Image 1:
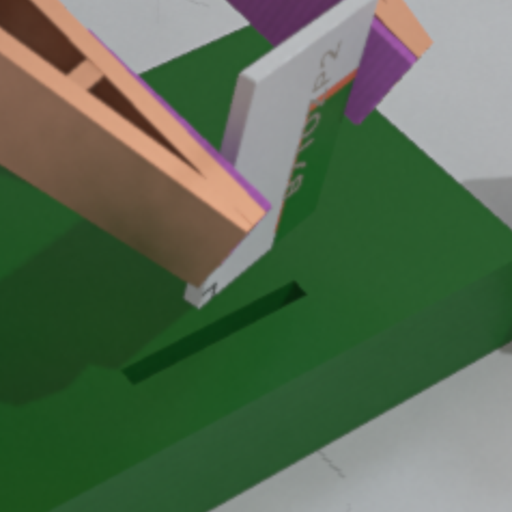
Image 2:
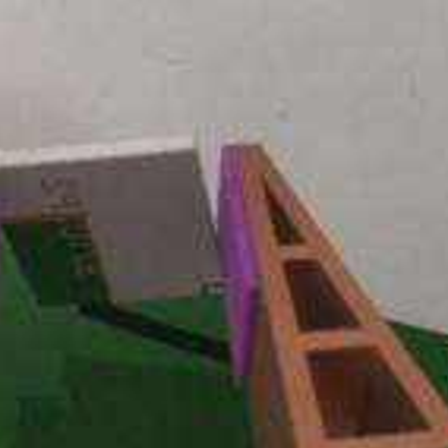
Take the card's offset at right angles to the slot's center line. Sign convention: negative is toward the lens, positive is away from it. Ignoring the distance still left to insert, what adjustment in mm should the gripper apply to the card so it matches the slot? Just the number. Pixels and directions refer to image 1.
-2.4

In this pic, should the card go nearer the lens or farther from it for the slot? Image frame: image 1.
Nearer

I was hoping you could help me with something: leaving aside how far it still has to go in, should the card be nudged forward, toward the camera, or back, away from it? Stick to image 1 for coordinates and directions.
forward

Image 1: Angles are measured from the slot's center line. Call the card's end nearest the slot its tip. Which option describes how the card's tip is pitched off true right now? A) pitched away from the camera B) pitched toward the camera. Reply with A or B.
B

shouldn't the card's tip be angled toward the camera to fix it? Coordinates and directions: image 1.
no

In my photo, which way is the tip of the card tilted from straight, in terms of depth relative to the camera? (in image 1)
Toward the camera

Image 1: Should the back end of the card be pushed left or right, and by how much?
Left, 14°

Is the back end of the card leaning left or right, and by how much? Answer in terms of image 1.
Right, 14°

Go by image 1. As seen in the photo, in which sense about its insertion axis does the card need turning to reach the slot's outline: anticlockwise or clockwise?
clockwise

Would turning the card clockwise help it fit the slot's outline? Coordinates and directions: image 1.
Yes.

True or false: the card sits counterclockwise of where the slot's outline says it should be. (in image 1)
True.

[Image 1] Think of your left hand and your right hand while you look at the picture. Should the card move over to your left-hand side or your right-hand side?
It should move over to the left-hand side.

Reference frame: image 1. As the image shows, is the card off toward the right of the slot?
Yes

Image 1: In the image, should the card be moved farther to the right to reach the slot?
No
